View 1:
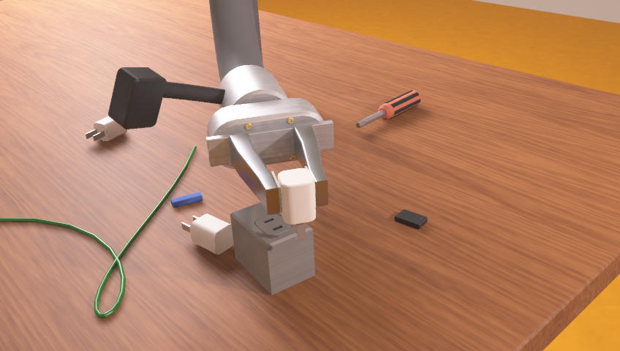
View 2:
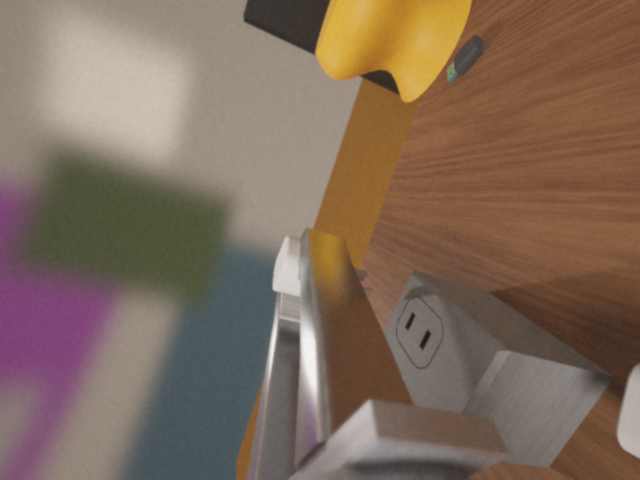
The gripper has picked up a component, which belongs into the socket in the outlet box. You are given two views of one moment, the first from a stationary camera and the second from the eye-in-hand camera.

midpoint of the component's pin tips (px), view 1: (299, 234)
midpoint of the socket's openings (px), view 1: (273, 224)
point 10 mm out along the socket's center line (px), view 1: (272, 212)
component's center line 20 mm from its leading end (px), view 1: (297, 210)
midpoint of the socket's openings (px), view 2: (417, 330)
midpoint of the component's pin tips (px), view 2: (367, 285)
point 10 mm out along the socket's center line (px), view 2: (395, 324)
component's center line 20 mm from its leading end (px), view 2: (331, 275)
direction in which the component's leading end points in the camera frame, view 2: [0.93, 0.27, 0.25]
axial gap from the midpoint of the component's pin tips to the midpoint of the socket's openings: 9.6 mm
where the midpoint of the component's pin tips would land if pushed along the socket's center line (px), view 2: (383, 289)
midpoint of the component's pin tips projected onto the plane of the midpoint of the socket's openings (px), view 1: (299, 246)
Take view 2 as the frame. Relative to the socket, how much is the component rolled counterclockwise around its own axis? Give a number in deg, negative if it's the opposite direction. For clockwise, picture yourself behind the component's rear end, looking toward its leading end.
-20
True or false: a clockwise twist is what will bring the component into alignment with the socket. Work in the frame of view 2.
False
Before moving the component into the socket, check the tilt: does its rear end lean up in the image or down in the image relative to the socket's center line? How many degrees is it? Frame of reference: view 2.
0 deg
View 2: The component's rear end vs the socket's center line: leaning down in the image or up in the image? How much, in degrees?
0 deg
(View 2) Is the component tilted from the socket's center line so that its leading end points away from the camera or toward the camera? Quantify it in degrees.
0 deg
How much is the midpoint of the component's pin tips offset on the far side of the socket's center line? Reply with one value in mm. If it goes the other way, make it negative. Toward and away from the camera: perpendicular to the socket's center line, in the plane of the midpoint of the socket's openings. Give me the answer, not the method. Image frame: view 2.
33.6
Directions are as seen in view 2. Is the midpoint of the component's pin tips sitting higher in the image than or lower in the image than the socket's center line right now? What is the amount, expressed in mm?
13.7 mm higher
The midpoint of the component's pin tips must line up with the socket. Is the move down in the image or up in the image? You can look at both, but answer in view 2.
down
